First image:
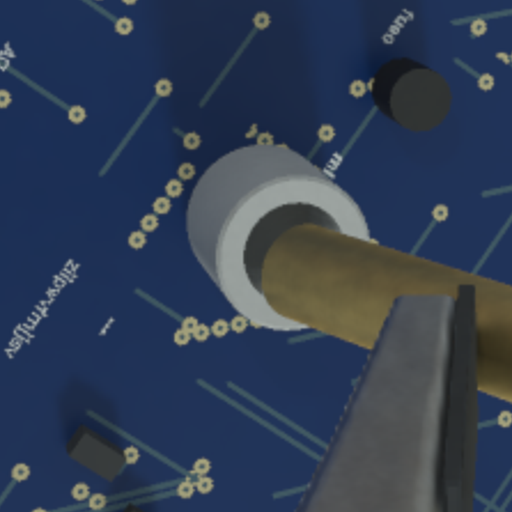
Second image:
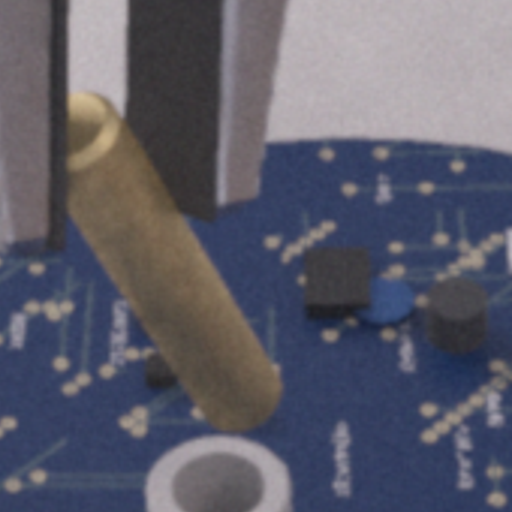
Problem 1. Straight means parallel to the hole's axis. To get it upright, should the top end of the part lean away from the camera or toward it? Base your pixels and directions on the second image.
away

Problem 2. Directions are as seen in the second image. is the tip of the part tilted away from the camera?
yes

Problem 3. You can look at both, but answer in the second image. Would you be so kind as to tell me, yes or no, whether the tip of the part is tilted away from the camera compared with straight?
Yes

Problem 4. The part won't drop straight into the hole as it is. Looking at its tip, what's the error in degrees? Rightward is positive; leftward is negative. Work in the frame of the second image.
+17°

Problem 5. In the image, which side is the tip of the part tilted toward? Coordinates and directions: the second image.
Right

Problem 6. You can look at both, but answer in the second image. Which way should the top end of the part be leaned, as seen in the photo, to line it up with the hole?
Right

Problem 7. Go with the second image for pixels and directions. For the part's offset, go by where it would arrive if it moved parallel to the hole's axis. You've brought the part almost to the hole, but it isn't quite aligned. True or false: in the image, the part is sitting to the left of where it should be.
False

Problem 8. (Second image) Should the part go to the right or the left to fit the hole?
It should go to the left.

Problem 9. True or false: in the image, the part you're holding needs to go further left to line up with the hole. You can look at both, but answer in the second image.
True
